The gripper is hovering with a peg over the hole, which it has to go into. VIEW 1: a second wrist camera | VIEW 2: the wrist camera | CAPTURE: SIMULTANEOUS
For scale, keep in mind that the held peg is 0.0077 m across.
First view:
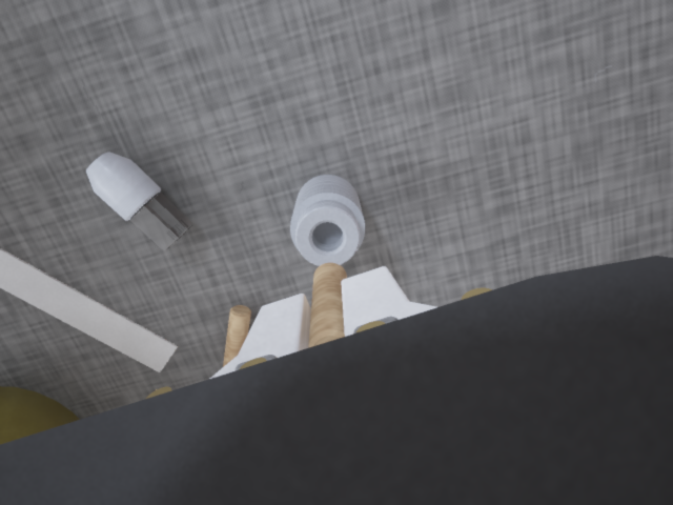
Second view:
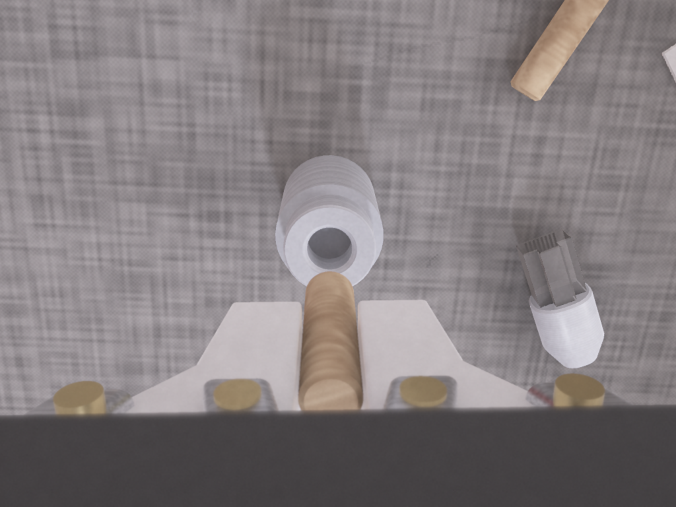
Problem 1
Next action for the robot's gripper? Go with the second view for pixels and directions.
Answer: Move the peg 2 mm away from the camera. Then guide it straight in.
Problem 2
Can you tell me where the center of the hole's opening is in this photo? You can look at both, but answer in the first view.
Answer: (327, 238)
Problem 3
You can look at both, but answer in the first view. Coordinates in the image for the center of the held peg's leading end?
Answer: (330, 276)
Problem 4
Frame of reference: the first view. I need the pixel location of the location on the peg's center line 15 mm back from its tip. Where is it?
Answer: (330, 307)
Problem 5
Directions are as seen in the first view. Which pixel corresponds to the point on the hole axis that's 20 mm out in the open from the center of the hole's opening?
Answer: (327, 266)
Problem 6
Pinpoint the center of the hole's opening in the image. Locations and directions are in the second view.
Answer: (329, 250)
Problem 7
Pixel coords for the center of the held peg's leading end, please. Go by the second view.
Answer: (329, 291)
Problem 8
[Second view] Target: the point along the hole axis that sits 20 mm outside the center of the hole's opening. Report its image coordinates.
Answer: (330, 294)
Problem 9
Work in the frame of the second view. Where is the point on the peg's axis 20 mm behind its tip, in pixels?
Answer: (330, 355)
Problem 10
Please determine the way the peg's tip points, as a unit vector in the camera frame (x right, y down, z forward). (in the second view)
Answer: [-0.02, -0.37, 0.93]
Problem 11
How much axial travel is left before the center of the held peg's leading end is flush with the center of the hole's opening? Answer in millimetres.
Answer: 22 mm
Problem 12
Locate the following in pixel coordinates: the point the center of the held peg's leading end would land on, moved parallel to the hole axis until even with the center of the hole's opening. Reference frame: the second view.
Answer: (329, 242)
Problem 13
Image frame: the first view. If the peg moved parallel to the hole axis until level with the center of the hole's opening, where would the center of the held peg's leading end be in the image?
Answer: (330, 243)
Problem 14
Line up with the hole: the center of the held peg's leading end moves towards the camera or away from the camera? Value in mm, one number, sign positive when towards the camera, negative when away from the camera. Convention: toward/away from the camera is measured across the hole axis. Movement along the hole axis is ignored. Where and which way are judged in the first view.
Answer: 1
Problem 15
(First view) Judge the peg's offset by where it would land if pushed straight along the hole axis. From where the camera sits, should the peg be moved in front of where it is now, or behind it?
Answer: in front
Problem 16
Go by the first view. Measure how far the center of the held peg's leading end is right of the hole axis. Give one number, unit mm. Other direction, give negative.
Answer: 1
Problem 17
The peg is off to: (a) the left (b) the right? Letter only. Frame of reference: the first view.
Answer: b
